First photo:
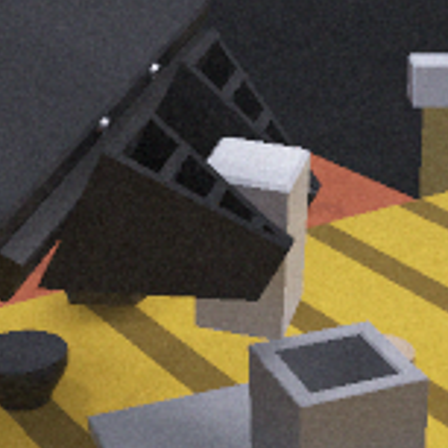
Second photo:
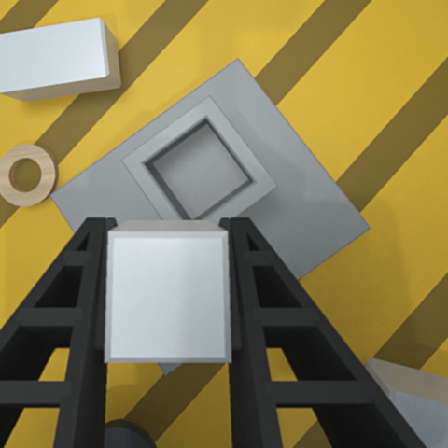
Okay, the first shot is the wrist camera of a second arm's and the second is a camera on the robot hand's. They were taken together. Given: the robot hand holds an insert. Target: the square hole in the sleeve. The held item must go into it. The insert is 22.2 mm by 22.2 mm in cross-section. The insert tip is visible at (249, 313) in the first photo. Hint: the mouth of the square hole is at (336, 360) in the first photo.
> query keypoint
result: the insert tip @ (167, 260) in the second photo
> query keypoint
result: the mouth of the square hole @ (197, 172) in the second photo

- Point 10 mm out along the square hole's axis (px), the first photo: (336, 324)
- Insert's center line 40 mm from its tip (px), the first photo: (254, 172)
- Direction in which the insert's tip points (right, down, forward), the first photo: [-0.10, 0.83, 0.55]
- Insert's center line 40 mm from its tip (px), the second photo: (167, 292)
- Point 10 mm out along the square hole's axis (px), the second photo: (196, 173)
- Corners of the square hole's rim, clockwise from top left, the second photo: (143, 163), (206, 117), (254, 182), (189, 229)
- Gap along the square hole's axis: 6.4 mm
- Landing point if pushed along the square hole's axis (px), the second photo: (170, 255)
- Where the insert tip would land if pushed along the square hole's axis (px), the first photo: (250, 335)
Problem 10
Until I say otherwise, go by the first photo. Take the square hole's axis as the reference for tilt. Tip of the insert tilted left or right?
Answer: Left
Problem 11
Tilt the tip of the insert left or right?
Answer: Right
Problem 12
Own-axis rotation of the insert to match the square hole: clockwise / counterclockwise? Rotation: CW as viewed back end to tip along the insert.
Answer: Counterclockwise
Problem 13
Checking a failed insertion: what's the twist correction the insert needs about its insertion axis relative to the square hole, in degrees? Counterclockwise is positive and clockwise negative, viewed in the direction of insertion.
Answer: 35°
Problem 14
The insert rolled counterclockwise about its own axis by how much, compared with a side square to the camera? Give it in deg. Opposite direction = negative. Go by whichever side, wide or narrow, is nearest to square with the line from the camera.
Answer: -14
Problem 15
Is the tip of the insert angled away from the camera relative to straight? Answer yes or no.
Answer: yes
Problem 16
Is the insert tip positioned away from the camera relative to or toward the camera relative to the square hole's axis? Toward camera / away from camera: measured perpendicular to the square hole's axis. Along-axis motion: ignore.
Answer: Away
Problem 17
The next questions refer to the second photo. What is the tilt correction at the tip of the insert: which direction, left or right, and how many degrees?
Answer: Right, 6°
